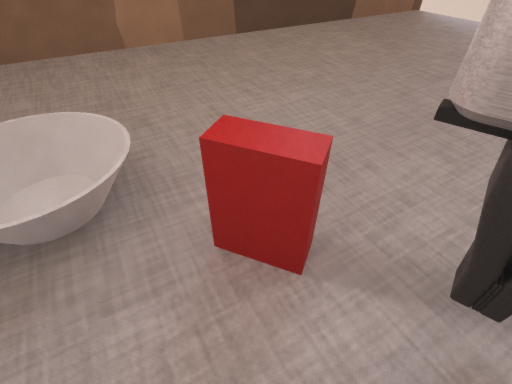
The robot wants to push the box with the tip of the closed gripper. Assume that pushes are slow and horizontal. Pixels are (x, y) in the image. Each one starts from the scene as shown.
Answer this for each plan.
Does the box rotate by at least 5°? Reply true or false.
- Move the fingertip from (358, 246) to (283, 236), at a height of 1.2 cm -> false
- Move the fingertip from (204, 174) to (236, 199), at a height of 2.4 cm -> false
